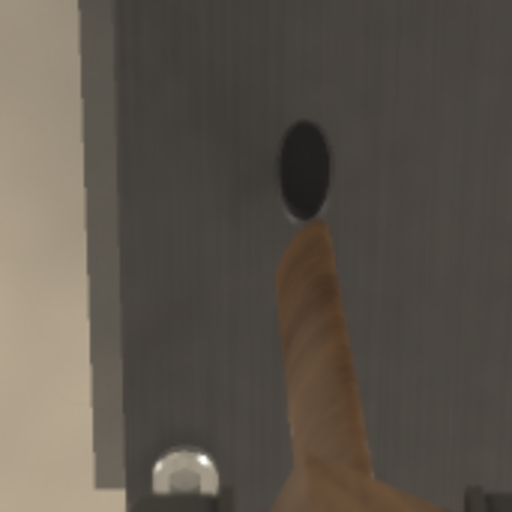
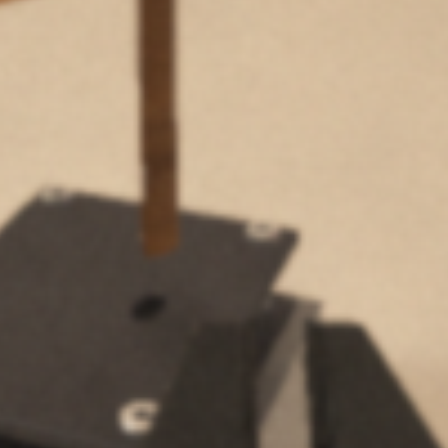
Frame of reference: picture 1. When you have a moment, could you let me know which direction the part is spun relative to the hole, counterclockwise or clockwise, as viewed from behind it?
Clockwise

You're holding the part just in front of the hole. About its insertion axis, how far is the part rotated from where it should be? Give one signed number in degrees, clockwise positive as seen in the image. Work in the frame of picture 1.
+26°

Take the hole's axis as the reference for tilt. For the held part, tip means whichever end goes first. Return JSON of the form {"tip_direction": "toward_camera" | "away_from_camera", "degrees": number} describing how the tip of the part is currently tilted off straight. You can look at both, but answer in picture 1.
{"tip_direction": "toward_camera", "degrees": 3}

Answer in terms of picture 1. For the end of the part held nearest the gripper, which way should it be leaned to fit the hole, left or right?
left

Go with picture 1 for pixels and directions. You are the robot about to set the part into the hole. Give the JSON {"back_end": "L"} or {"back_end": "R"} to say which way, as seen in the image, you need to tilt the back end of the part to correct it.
{"back_end": "L"}

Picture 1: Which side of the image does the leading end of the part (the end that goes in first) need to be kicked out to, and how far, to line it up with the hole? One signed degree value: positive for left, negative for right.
-2°

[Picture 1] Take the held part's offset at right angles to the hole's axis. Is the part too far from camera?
Yes

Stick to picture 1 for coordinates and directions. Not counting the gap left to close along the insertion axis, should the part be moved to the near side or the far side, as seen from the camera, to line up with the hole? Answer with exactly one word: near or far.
near

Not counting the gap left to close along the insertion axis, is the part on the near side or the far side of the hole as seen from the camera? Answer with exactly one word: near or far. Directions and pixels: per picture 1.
far
